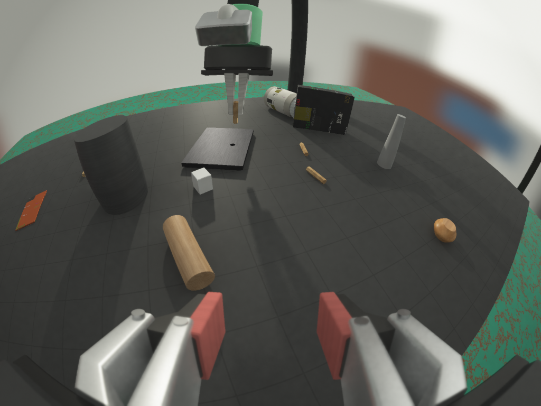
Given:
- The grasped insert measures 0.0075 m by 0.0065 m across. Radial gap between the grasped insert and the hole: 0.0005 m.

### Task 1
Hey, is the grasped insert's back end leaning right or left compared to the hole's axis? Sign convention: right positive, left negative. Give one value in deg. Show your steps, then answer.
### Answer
Tip at (235, 122)
30 mm back along its center line: (235, 104)
If it were straight, that would be at (235, 103)
The difference has a component of 0.5 px right
At about 0.72 px/mm, that's 0.5 / 0.72 = 0.7 mm
Its back end leans asin(0.7 / 30) = 1° that way, so its tip points left
Answer: 1
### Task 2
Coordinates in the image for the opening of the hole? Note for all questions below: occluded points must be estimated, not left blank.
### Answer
(232, 144)
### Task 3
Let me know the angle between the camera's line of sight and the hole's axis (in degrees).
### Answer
63°
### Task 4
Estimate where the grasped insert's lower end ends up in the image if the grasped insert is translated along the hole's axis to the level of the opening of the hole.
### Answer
(235, 144)
